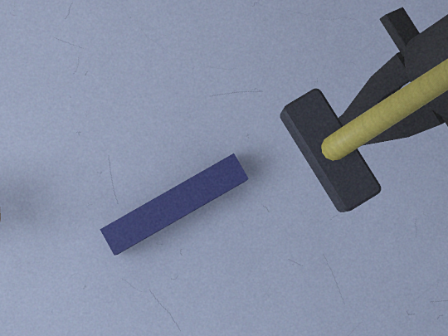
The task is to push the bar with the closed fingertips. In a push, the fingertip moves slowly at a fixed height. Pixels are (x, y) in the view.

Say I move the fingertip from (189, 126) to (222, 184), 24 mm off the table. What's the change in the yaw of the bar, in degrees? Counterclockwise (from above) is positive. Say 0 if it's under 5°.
-22
